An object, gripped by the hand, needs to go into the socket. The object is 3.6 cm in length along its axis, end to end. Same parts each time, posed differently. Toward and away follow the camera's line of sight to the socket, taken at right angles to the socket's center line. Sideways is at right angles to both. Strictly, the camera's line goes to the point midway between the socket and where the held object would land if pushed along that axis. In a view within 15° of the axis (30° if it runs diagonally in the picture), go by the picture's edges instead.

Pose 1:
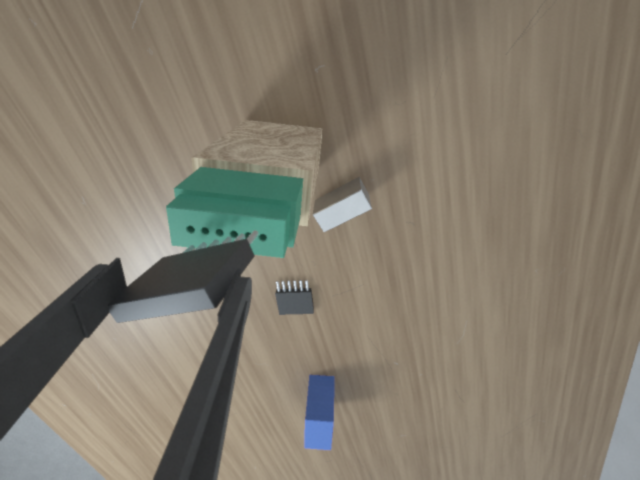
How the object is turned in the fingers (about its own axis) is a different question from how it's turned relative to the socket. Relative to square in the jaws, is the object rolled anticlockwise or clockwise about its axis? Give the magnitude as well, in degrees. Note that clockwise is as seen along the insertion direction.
anticlockwise, 24°

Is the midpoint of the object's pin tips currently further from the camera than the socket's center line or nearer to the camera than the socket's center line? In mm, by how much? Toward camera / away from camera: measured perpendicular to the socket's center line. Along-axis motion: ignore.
0 mm

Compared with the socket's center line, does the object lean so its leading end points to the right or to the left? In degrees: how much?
right, 8°

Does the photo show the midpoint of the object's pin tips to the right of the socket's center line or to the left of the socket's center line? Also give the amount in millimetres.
0 mm

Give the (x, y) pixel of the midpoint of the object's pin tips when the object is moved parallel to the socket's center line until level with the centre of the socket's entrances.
[226, 234]

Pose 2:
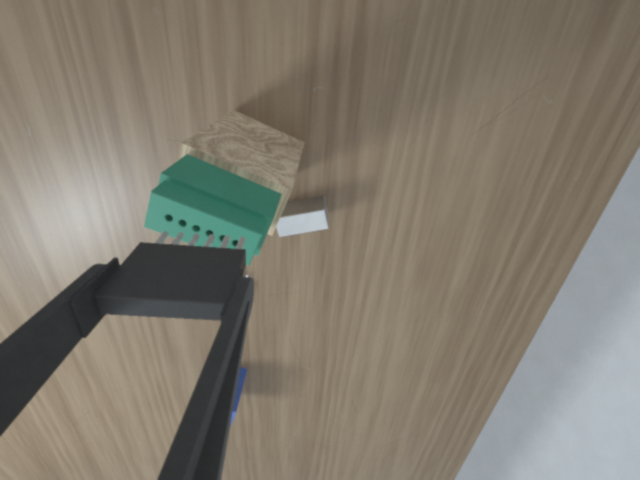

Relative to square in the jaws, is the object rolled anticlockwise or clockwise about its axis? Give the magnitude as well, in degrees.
0°

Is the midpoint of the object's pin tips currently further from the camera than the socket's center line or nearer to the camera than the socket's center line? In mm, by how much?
nearer, 6 mm

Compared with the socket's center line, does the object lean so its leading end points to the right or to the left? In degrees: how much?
left, 3°

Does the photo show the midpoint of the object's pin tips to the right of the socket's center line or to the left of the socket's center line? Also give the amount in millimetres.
right, 1 mm

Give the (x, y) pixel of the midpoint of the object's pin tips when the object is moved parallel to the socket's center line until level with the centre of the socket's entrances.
[213, 222]

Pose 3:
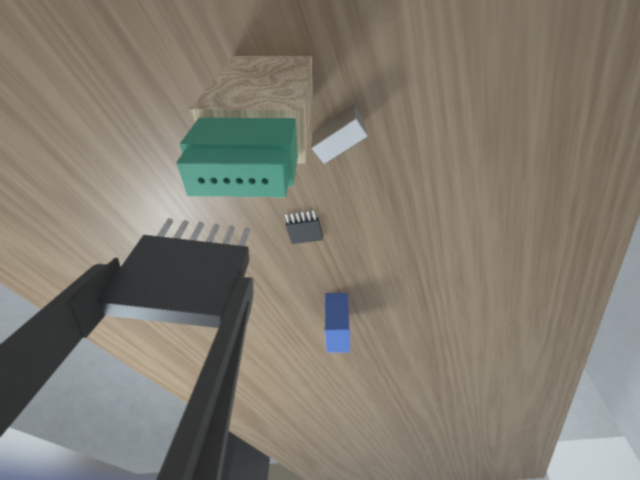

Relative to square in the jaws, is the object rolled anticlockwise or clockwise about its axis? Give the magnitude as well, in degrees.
0°

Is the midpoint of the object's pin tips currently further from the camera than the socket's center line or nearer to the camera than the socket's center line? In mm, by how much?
nearer, 1 mm

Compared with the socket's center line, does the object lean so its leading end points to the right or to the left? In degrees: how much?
right, 2°

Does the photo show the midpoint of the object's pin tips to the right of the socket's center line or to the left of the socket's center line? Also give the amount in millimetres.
left, 2 mm

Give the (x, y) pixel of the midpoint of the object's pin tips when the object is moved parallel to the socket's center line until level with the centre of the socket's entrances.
[228, 177]

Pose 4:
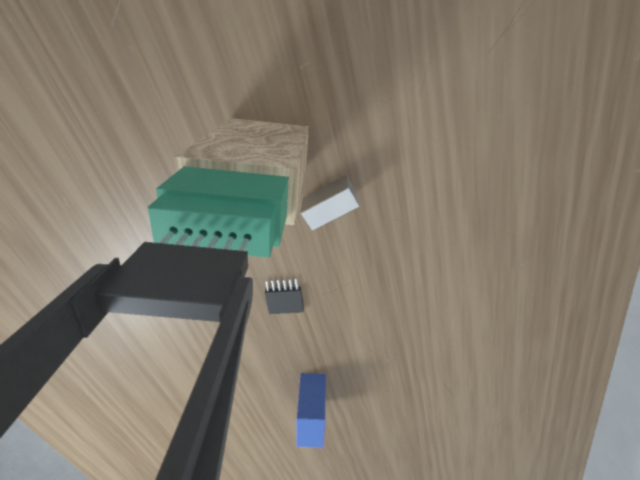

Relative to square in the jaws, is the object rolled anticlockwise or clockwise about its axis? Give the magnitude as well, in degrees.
0°

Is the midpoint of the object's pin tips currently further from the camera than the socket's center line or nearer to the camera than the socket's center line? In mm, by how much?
0 mm

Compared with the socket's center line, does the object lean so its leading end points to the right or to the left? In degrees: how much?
0°

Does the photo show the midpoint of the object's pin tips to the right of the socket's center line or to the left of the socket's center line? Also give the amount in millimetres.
0 mm

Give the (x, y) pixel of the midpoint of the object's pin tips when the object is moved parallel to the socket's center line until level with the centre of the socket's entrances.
[210, 233]

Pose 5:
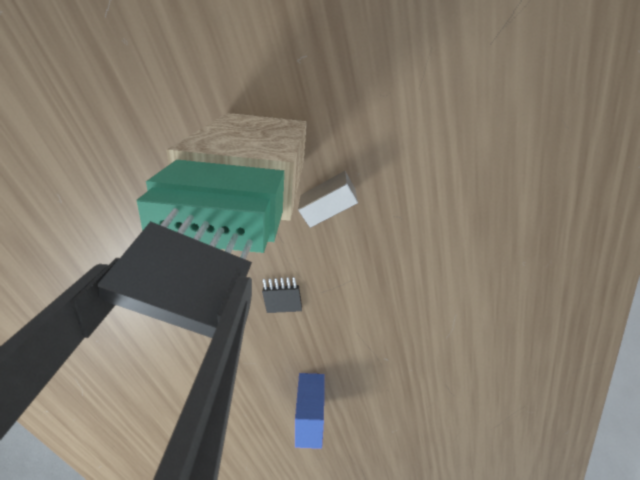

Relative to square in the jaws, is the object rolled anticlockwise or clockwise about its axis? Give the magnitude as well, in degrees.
clockwise, 20°

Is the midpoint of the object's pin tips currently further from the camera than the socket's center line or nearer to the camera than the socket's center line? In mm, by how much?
nearer, 3 mm

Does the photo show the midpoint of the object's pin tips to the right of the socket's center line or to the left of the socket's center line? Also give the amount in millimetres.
right, 3 mm

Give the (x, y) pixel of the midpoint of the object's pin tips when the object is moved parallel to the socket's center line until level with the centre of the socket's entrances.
[214, 226]

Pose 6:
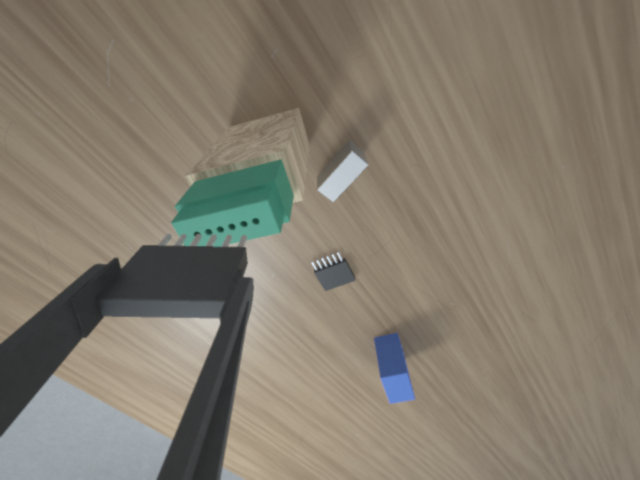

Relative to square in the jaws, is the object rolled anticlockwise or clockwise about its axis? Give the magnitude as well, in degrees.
anticlockwise, 4°

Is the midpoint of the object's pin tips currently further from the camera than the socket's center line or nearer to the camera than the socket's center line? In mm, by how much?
nearer, 7 mm

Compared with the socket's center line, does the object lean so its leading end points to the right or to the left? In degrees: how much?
right, 1°

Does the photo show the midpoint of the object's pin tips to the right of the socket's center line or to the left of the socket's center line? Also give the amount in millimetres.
left, 5 mm

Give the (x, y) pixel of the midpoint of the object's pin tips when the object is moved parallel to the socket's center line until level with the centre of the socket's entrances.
[221, 209]

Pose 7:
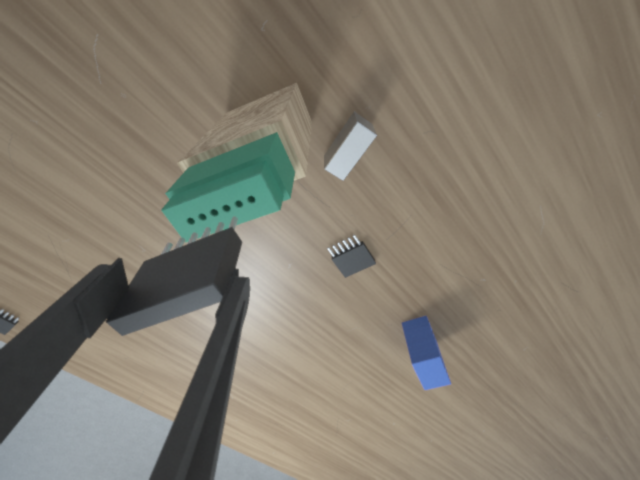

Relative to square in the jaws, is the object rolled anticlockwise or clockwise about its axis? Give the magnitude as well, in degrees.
anticlockwise, 28°

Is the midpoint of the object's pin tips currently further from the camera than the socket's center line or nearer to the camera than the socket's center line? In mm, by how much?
further, 3 mm

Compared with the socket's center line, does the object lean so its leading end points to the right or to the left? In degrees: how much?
left, 3°

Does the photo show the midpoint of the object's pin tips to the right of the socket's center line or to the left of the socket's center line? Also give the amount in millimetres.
left, 2 mm

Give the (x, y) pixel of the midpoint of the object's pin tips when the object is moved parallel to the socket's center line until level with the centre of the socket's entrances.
[212, 213]
